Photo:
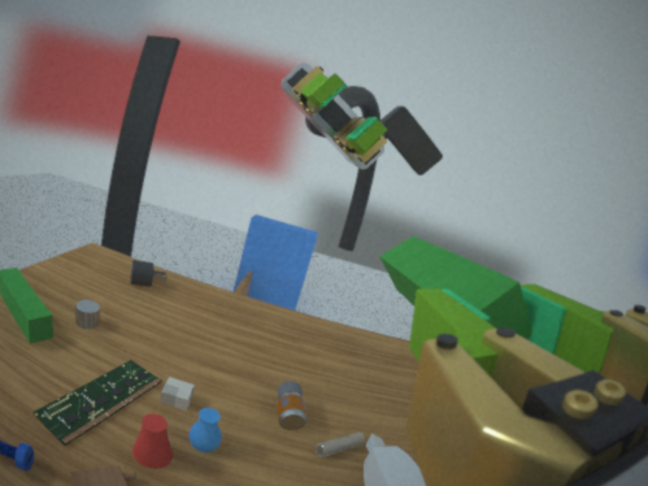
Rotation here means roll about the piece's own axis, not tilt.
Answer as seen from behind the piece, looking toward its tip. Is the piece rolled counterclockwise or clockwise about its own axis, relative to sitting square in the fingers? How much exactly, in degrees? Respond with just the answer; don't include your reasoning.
Counterclockwise, 31°
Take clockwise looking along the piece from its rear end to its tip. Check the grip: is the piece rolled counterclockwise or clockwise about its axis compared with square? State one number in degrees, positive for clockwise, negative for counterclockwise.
-31
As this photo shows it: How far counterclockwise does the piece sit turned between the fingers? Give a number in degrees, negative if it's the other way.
31
